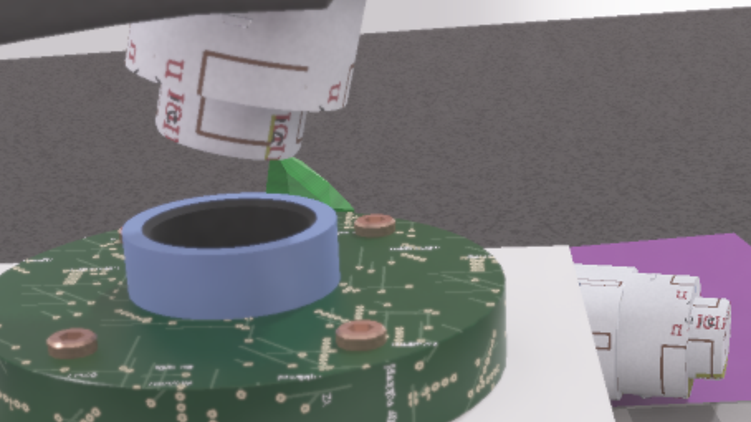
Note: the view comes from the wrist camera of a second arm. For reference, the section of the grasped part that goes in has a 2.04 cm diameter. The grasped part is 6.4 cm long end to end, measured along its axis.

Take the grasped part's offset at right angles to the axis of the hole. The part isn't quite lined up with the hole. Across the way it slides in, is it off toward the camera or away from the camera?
toward

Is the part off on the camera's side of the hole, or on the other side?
the camera's side

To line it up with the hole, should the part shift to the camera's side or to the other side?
the other side

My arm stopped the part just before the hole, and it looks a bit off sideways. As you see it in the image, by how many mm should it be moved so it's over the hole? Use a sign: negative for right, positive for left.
+1 mm

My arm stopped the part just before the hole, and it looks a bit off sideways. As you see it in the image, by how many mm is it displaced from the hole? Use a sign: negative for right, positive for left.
-1 mm

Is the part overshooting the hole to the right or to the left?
right

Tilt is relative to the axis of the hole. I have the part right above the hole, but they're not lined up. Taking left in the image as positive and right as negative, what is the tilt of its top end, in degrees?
-14°

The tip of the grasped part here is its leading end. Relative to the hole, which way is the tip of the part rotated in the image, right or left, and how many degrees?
Left, 14 degrees
